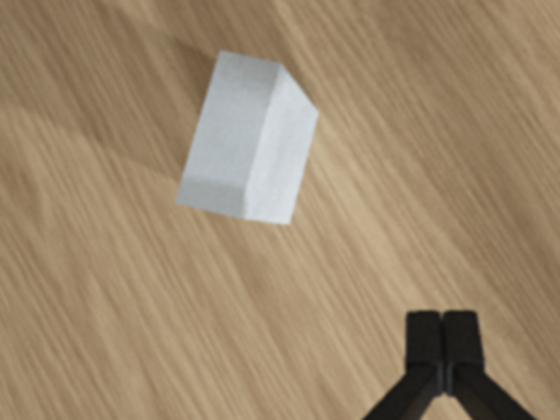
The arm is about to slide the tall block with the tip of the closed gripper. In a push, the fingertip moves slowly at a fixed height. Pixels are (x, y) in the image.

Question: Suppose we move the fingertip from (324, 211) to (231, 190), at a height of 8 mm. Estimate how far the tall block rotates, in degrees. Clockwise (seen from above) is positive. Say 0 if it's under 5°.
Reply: 54
